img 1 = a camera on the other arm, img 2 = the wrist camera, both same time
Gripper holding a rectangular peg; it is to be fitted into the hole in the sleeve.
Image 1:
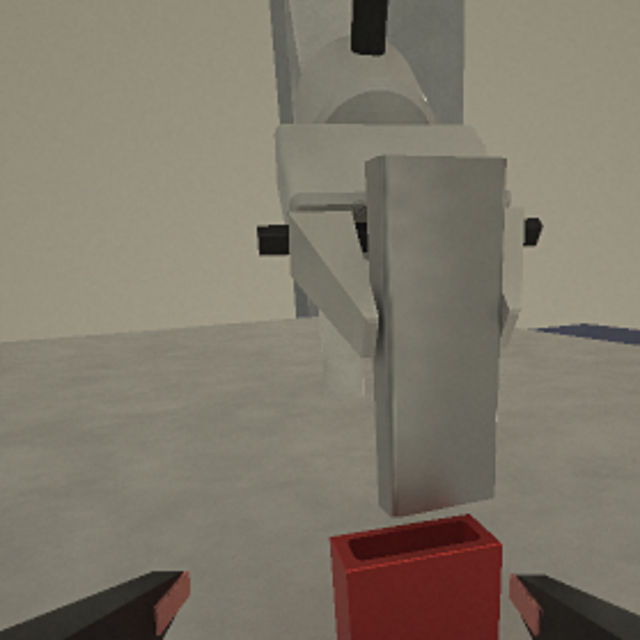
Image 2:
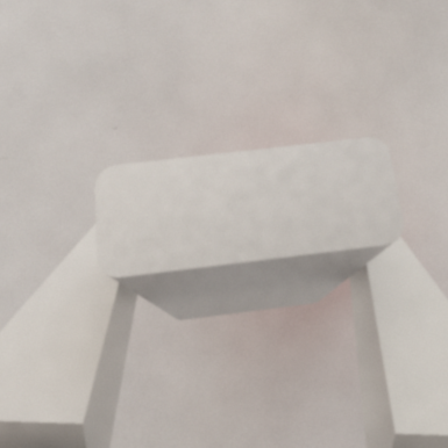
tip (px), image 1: [437, 500]
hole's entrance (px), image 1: [414, 539]
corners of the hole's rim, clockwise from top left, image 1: [345, 539], [464, 519], [484, 539], [357, 561]
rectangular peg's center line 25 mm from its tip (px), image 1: [436, 433]
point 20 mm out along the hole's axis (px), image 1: [413, 481]
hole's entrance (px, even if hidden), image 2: [302, 200]
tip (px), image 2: [245, 282]
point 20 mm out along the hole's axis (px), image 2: [307, 185]
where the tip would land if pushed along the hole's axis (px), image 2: [245, 283]
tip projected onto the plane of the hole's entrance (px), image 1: [437, 505]
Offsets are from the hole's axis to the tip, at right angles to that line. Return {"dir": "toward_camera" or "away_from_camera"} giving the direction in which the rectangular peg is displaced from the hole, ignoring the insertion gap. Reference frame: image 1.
{"dir": "away_from_camera"}
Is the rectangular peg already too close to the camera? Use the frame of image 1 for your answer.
No
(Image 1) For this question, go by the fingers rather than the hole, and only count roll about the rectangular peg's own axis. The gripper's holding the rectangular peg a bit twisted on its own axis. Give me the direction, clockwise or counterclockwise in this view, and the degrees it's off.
Counterclockwise, 9°
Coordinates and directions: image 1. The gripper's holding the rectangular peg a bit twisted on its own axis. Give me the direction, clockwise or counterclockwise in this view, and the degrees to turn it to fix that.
Clockwise, 9°
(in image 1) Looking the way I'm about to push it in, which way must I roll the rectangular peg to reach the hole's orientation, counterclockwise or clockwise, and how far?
Clockwise, 5°.
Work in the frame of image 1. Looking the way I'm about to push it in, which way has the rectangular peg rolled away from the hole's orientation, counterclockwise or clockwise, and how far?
Counterclockwise, 5°.
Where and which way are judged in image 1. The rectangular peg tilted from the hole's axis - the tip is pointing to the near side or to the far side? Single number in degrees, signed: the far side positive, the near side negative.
0
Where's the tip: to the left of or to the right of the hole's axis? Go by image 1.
right
